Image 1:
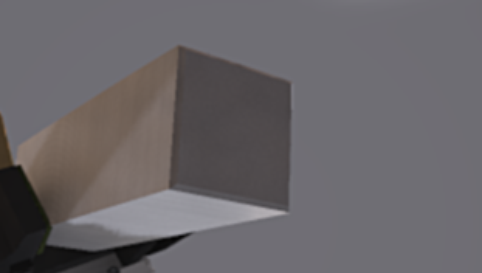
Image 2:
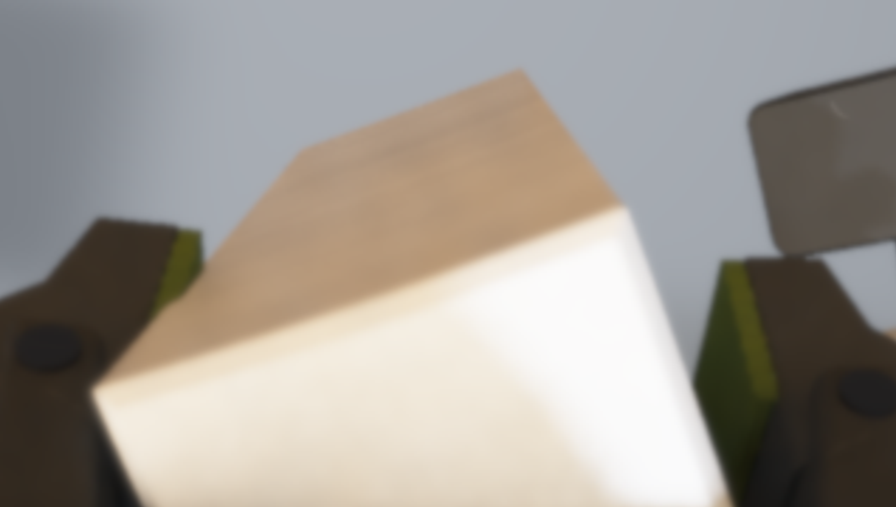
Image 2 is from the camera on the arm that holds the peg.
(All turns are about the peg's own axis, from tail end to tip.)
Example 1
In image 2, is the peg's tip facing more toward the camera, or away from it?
Away
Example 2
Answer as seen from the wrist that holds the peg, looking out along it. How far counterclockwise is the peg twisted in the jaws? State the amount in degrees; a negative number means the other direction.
24
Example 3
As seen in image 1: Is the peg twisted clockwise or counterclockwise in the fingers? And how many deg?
Clockwise, 24°
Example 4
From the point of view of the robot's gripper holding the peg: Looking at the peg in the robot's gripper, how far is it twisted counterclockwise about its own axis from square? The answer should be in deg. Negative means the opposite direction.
24
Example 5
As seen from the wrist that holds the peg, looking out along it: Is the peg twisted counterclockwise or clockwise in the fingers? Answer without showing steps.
Counterclockwise
